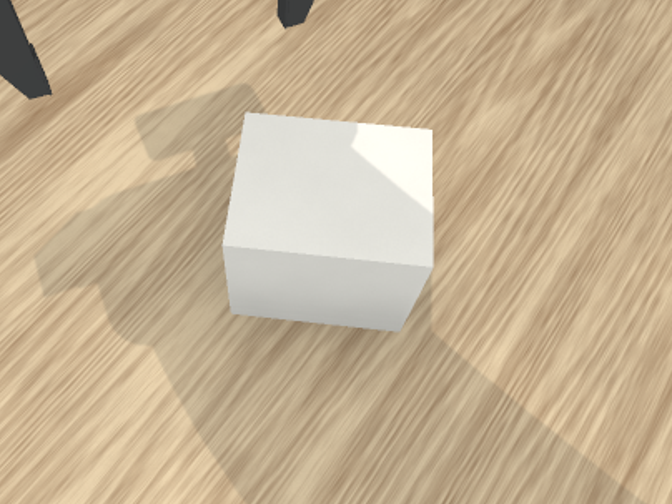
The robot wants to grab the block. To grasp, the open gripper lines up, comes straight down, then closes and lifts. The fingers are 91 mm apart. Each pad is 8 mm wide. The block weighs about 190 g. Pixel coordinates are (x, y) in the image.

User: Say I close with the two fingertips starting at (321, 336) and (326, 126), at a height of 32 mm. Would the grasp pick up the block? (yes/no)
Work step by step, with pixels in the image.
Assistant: Way in: clear.
The fingers overlap it by 24 mm from their tips.
Width at the pads: 55 mm
Once gripped, the pads press on it head-on.
Weight: about 190 g
Center of mass: (325, 226), 2 mm horizontally from the middle of where it's gripped
The pads can hold that.
Answer: yes
